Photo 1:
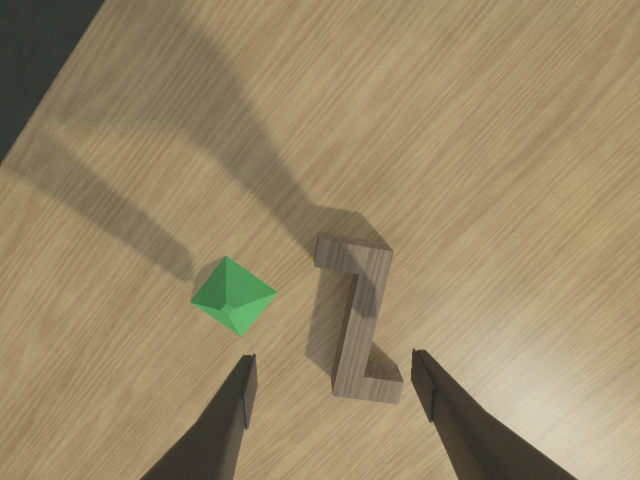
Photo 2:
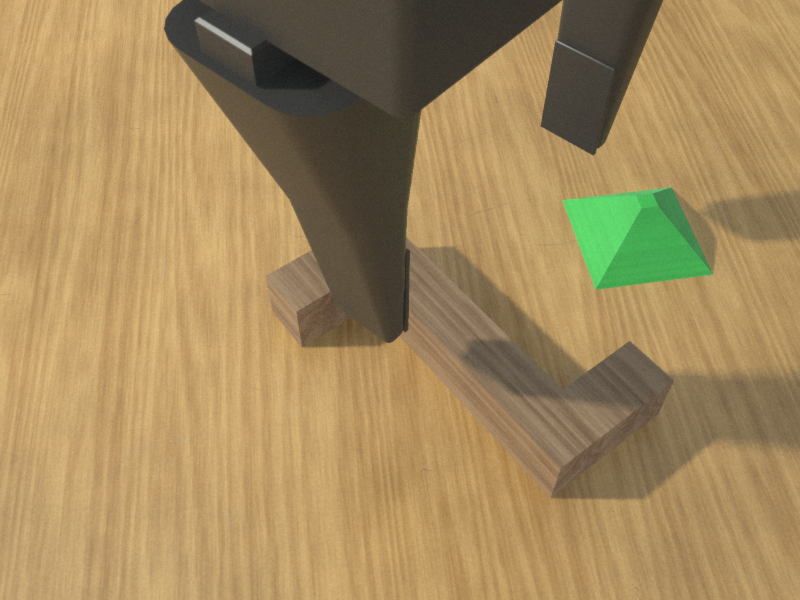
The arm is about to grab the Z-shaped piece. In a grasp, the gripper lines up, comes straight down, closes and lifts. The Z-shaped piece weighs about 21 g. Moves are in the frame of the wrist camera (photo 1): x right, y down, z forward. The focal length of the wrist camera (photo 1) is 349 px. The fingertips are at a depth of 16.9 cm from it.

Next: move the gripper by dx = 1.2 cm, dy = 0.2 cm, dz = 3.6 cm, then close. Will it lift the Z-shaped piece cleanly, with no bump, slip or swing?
Yes

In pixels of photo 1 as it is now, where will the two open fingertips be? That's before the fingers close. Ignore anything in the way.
(288, 349) and (415, 346)

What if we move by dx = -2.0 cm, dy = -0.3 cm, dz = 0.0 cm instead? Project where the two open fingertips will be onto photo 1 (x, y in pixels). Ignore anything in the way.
(214, 363) and (369, 358)

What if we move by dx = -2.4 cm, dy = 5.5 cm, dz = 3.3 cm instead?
(225, 443) and (354, 438)
